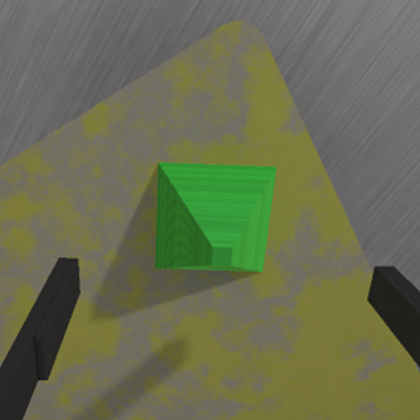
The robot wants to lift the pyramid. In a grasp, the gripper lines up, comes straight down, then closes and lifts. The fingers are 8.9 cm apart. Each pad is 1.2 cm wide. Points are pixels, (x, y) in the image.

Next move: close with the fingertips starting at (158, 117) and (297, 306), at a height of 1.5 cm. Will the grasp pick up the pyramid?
No.
